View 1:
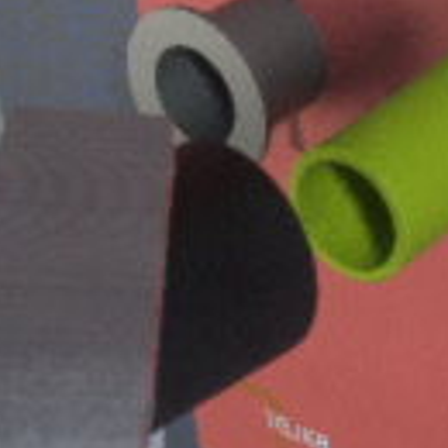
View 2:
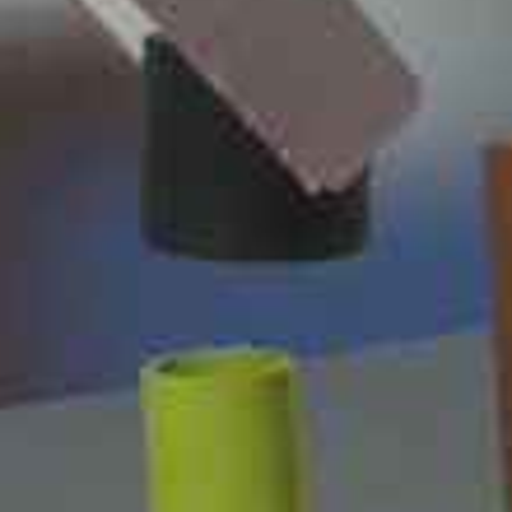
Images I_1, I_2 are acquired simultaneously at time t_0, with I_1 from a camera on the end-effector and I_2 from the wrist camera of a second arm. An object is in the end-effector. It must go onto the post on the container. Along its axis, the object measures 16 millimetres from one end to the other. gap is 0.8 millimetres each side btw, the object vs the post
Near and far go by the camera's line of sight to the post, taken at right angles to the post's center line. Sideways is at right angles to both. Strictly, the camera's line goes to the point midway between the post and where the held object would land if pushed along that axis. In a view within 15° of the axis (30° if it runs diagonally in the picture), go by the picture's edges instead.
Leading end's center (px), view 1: [235, 248]
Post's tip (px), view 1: [345, 216]
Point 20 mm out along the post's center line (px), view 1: [176, 337]
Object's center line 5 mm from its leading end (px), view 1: [187, 272]
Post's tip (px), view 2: [216, 362]
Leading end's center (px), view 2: [253, 242]
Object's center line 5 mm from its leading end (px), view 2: [255, 181]
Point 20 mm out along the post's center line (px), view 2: [198, 114]
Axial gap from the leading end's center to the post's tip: 9.3 mm
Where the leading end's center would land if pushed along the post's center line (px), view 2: [262, 357]
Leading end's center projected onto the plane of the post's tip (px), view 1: [309, 197]
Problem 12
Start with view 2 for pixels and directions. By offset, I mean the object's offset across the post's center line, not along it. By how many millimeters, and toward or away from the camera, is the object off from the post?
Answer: 1.0 mm away from the camera.
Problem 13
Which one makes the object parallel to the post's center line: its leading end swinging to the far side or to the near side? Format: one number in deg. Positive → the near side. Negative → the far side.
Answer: +2
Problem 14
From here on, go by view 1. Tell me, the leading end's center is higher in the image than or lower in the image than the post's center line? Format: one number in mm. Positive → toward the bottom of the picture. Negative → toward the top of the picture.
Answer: -3.0
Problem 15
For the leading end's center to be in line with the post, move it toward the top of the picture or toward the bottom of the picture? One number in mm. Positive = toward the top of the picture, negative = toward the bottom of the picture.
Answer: -3.0
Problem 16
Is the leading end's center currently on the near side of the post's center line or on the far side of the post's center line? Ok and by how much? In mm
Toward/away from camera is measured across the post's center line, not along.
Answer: 2.3 mm to the far side
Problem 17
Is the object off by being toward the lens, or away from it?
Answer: Away from the lens, 2.3 mm.
